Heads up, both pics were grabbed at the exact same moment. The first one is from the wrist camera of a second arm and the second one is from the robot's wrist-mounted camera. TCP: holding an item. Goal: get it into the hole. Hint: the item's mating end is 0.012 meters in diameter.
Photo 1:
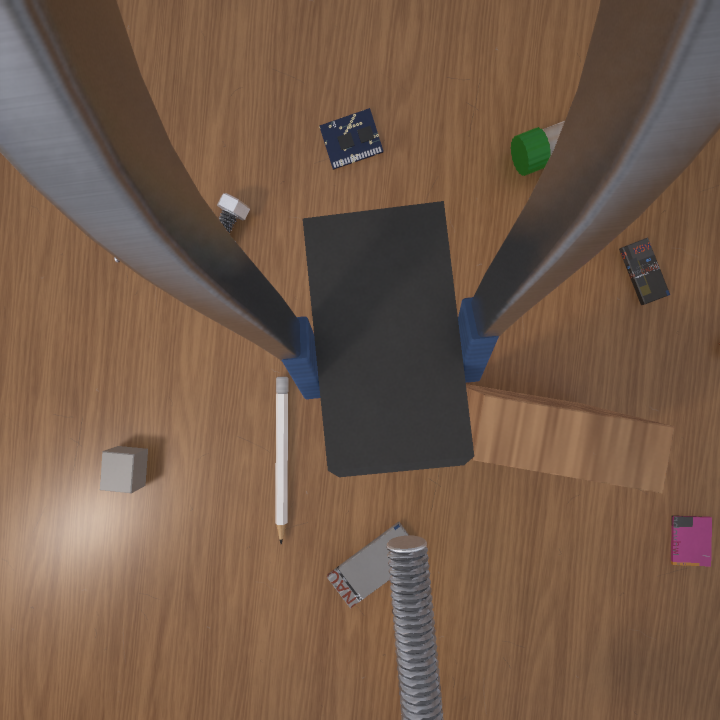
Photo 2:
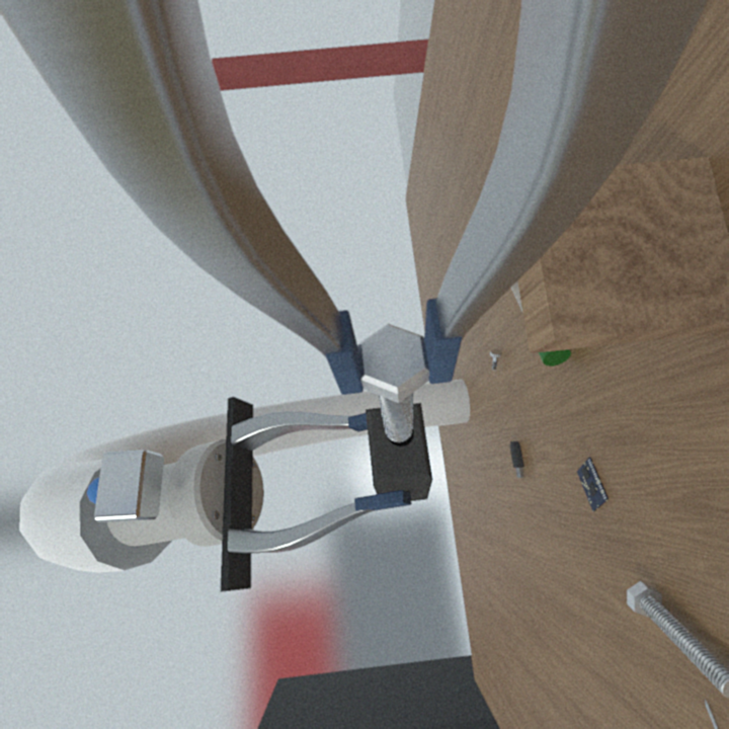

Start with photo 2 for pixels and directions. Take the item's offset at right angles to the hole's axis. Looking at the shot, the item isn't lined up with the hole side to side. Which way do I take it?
Right
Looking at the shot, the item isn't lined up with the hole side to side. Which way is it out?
Left
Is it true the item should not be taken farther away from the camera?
No
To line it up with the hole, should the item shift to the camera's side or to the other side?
the other side
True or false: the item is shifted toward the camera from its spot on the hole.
True
